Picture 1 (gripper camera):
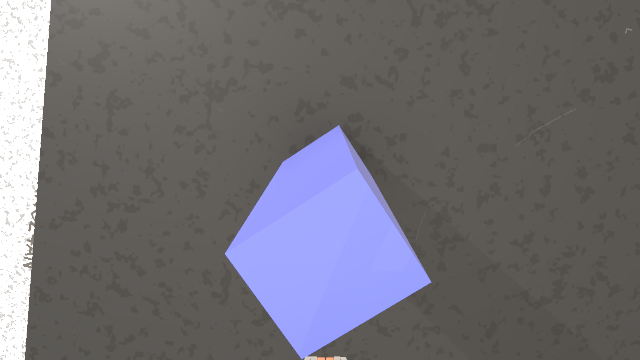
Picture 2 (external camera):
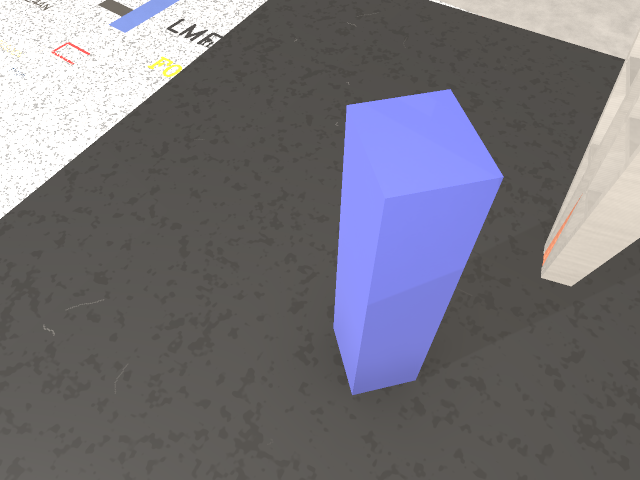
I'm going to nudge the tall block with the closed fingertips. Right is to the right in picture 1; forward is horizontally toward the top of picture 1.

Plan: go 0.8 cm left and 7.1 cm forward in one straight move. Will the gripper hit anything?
Yes
